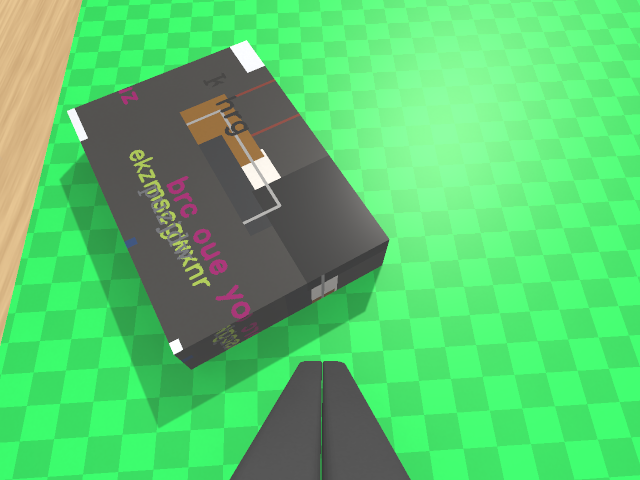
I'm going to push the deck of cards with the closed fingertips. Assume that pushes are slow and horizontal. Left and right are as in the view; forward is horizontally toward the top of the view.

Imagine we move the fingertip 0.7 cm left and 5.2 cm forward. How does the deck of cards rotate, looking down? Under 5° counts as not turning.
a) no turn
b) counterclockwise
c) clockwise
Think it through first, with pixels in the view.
The push goes from [322, 366] to [298, 200].
In the view, it goes mostly up.
The center of mass is at [222, 187]. Projected to the push's height, it's at [223, 192].
The push's line passes right of the center of mass.
Pushing up, right of the center of mass, turns it counterclockwise.
Answer: b
